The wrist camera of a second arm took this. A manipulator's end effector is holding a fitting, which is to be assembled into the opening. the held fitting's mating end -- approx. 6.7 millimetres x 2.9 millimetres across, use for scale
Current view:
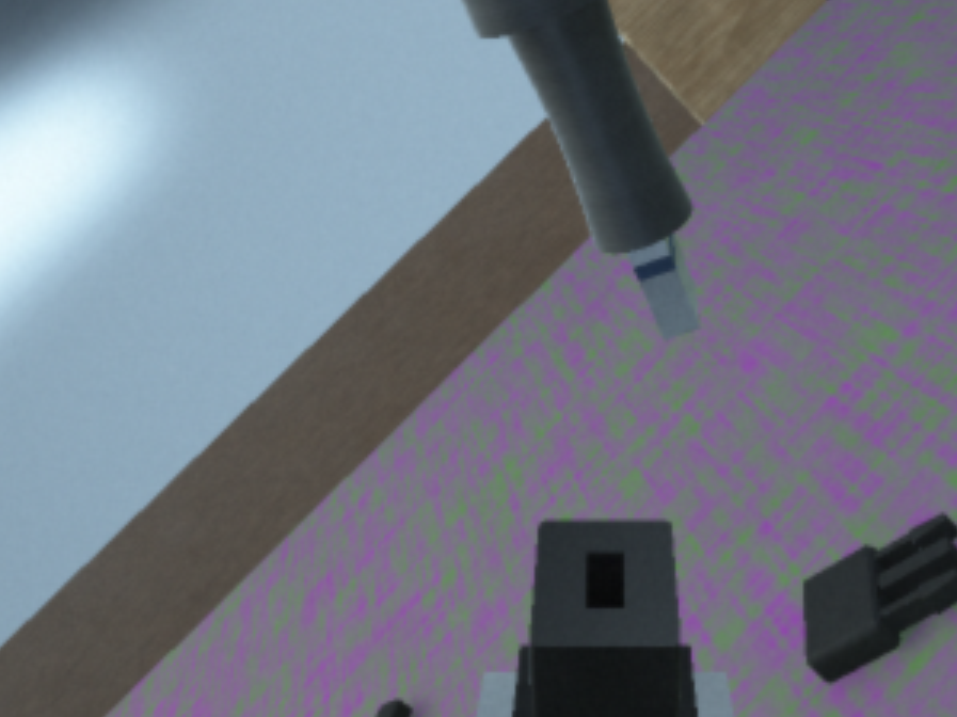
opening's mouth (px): (605, 578)
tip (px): (681, 313)
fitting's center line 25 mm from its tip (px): (559, 22)
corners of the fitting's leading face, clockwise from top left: (662, 299), (696, 287), (701, 329), (664, 341)
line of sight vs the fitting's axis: 62.4°
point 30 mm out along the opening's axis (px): (605, 270)
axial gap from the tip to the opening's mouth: 28 mm
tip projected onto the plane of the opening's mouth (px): (674, 607)
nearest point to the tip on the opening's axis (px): (605, 292)
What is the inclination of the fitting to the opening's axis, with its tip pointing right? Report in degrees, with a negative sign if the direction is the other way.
21.5
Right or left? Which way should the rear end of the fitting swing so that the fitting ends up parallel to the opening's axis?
right
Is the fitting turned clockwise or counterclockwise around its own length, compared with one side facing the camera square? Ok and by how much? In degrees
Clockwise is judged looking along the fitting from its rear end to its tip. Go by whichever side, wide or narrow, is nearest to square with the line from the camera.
clockwise, 8.6°
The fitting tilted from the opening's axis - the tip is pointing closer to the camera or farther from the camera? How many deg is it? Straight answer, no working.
farther, 0.8°
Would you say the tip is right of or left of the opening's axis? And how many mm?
right, 6 mm
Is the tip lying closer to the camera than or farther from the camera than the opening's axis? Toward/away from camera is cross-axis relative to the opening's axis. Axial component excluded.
closer
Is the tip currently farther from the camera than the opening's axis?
no
